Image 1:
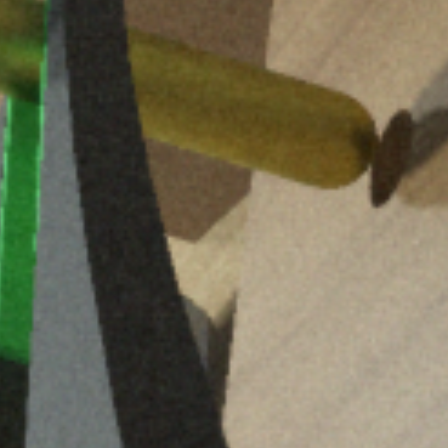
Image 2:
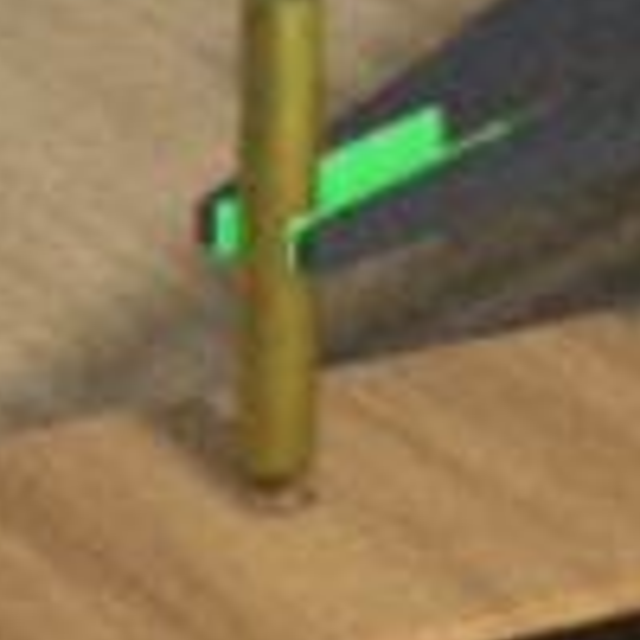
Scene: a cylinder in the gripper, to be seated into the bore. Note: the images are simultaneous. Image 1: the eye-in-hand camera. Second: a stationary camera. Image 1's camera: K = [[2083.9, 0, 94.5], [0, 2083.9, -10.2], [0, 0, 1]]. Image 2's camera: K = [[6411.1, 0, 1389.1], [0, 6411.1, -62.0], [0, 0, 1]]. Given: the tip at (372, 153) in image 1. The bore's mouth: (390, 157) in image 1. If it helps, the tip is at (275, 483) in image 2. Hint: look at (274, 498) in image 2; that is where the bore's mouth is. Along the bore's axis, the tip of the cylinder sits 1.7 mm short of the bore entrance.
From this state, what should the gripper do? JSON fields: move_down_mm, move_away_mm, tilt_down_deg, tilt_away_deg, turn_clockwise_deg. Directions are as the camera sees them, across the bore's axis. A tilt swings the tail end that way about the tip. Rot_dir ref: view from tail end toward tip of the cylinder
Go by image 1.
{"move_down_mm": -0.1, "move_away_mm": 0.1, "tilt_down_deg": 0, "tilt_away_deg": 0, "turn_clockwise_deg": 0}
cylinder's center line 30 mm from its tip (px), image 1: (45, 53)
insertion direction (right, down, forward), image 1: [0.94, 0.30, 0.17]
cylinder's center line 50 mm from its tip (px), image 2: (281, 39)
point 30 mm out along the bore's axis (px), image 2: (275, 234)
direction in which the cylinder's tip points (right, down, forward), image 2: [-0.07, 0.95, 0.31]
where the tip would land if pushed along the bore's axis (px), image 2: (275, 498)
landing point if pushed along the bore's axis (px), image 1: (390, 159)
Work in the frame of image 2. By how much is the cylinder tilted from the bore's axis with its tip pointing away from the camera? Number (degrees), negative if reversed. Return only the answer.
0
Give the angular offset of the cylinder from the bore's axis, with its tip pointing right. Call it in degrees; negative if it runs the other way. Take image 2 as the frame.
0
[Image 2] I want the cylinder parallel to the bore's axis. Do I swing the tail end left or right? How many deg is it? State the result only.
0 degrees
